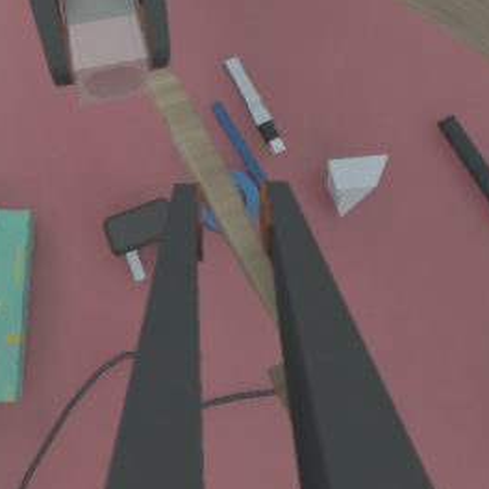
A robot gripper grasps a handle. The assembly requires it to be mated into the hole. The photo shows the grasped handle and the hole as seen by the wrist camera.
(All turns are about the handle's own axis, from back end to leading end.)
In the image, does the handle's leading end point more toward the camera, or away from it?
away
